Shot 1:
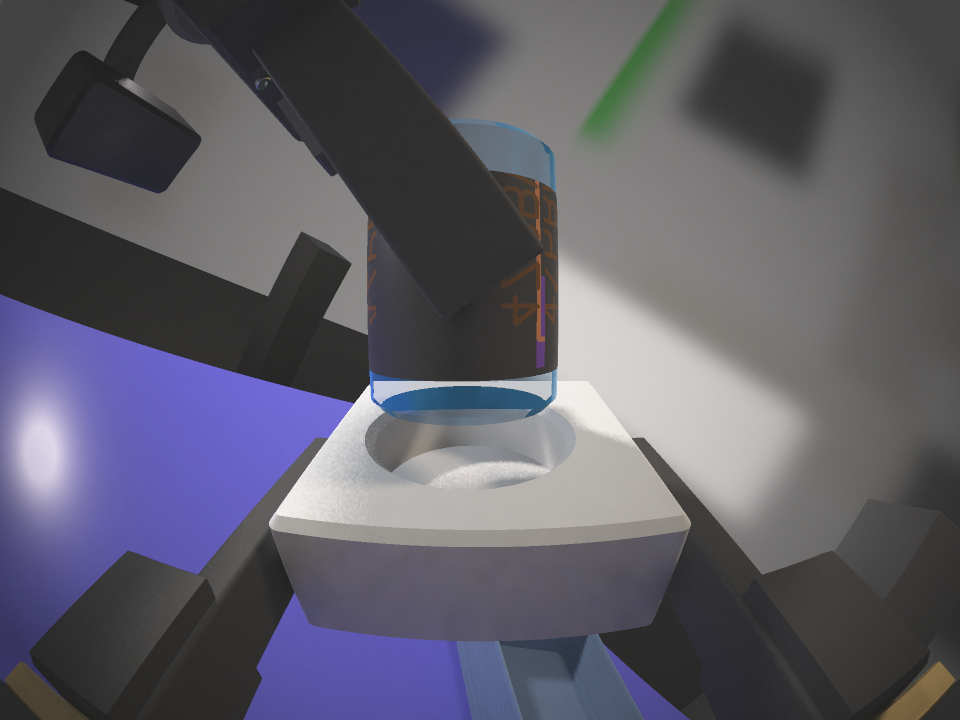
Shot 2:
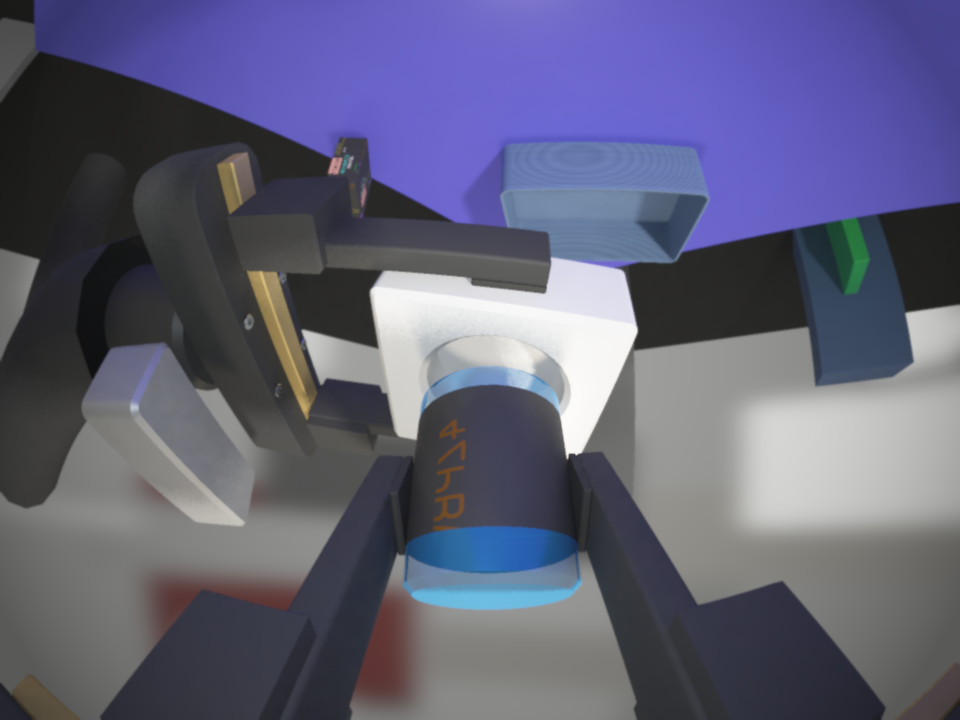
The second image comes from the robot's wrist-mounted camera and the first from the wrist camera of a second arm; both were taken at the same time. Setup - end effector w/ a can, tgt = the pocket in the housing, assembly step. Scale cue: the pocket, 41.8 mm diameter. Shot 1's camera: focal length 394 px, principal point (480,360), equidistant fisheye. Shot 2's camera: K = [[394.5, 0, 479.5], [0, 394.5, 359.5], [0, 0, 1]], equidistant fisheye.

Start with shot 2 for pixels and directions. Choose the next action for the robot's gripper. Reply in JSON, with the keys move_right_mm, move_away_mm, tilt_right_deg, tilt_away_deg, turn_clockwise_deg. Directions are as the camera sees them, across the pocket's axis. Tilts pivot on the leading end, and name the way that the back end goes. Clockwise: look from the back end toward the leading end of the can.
{"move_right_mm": 0.4, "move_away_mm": 1.3, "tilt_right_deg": -9, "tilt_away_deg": 1, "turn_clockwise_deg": 0}
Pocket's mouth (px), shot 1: (470,429)
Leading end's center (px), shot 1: (463,401)
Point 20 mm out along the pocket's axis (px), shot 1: (469,340)
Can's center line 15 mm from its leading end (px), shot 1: (463,330)
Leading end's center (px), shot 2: (489,407)
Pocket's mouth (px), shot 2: (493,392)
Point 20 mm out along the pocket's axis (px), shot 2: (483,449)
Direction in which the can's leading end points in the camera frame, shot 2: [0.00, -0.72, 0.70]
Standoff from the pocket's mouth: 6.8 mm
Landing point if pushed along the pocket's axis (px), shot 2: (492,389)
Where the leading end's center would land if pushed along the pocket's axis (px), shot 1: (464,430)
